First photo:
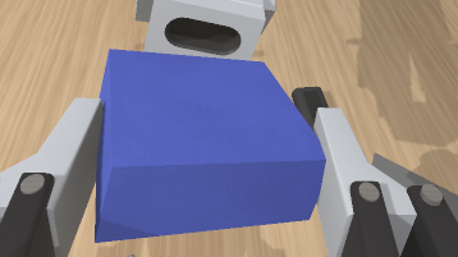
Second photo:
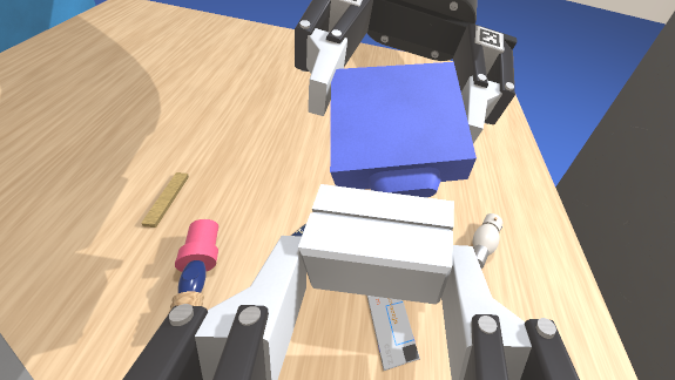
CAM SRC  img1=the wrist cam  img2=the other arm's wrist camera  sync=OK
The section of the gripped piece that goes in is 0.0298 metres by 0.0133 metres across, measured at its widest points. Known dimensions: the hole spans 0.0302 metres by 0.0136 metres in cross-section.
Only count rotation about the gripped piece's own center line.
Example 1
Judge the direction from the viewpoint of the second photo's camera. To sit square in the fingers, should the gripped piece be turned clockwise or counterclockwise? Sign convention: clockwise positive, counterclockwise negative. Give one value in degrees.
12

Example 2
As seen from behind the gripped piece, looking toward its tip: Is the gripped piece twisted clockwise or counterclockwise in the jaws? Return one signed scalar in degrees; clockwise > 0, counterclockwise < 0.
12

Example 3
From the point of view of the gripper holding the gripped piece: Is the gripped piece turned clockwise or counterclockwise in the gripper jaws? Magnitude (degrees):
Clockwise, 12 deg
